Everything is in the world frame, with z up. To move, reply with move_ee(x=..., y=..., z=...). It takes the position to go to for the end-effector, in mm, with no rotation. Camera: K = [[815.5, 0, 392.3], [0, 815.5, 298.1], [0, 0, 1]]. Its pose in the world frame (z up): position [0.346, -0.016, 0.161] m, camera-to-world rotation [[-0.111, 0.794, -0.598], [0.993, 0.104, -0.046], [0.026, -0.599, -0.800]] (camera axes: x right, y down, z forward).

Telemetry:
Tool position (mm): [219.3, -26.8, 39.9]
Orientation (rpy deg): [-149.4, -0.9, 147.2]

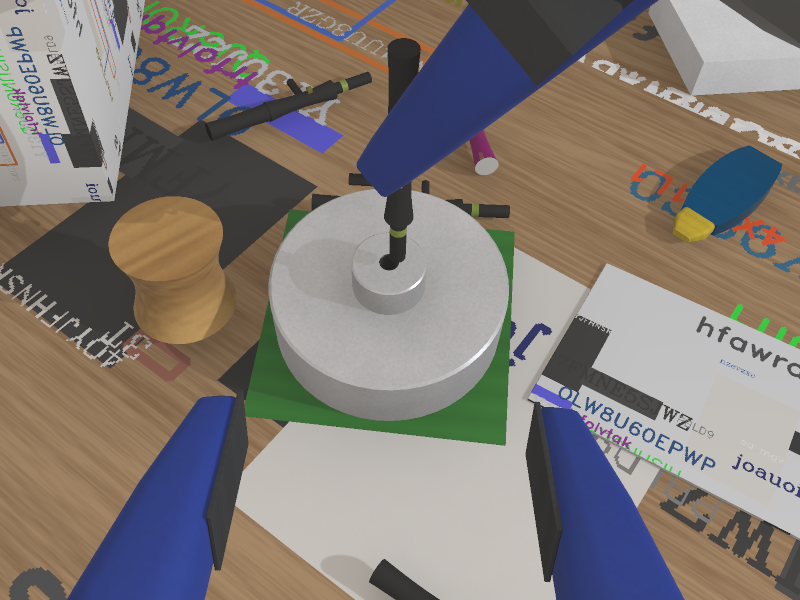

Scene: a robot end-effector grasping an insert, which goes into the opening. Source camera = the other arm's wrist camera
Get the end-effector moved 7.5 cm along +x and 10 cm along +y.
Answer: move_ee(x=294.3, y=73.2, z=39.9)

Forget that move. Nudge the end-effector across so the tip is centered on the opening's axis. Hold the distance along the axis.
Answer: move_ee(x=218.5, y=-28.9, z=40.0)
